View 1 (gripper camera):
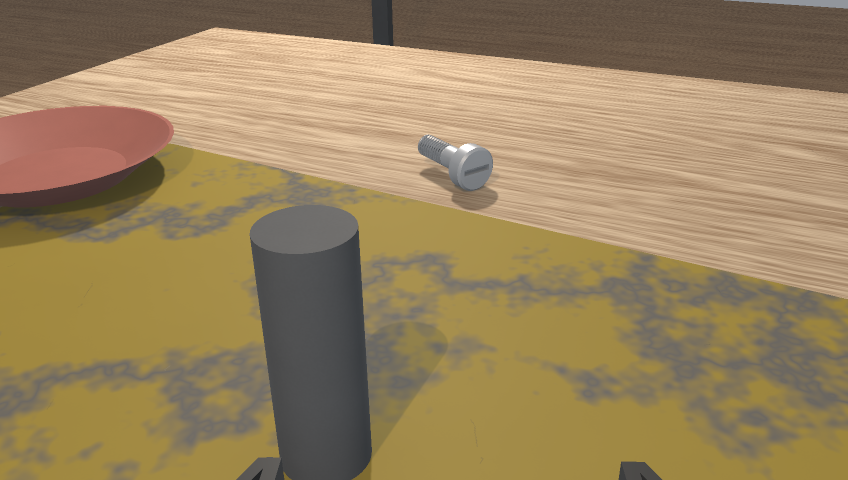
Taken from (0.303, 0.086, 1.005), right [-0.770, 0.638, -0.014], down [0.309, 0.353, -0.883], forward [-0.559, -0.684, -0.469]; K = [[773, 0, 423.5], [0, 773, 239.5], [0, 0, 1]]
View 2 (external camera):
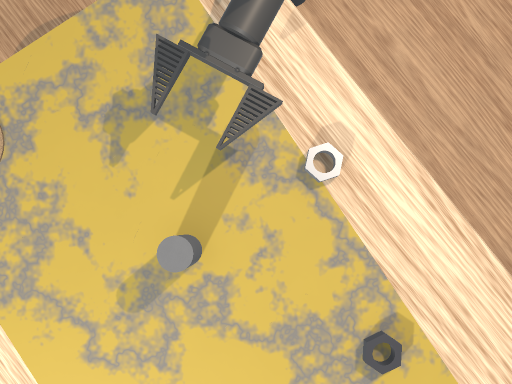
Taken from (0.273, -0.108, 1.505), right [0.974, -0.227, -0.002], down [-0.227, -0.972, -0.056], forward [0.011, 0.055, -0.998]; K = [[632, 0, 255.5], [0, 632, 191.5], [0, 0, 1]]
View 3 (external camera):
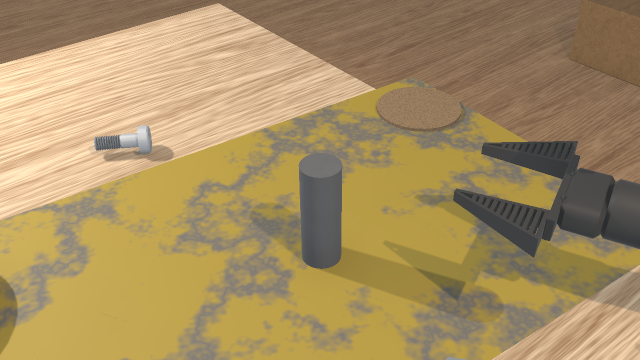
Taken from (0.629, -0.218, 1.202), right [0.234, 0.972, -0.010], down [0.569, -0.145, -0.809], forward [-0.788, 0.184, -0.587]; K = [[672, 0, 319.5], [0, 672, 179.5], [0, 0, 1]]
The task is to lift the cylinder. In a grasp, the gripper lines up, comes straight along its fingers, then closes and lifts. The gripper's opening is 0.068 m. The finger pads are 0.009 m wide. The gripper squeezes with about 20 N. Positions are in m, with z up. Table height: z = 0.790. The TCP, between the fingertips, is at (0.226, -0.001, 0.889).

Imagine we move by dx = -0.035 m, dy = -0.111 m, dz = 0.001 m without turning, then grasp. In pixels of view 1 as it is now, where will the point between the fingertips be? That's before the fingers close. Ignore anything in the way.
(304, 230)

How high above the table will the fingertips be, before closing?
0.100 m

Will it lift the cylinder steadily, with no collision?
Yes.

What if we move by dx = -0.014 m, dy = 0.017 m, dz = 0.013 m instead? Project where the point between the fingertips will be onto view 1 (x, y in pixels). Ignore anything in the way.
(565, 440)
